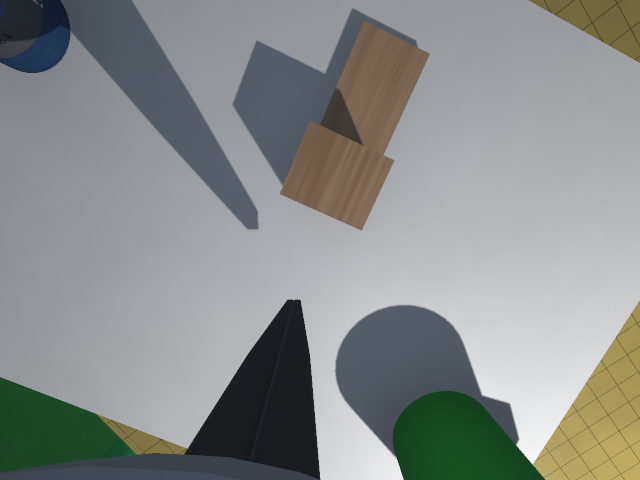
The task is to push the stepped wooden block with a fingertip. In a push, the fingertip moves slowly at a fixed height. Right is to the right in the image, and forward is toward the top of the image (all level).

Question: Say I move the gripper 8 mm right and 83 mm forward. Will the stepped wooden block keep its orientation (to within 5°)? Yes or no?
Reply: No

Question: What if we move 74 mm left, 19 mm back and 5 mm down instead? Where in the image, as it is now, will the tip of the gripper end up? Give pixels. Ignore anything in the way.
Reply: [167, 336]

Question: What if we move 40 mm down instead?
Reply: [299, 285]
